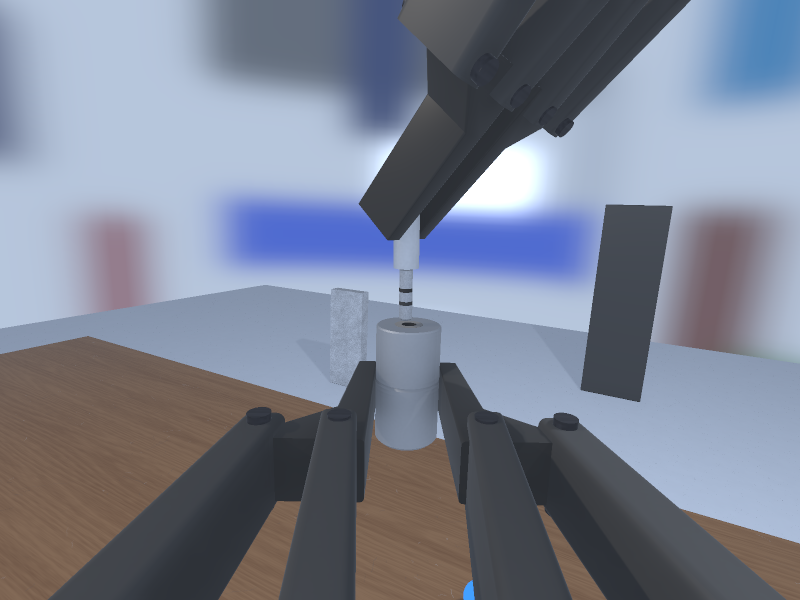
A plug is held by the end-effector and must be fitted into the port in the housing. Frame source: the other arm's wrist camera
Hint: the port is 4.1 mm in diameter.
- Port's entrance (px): (408, 324)
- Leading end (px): (405, 319)
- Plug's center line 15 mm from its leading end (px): (406, 263)
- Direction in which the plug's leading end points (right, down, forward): [-0.01, 0.97, 0.23]
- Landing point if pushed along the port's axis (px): (405, 325)
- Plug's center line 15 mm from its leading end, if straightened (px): (407, 263)
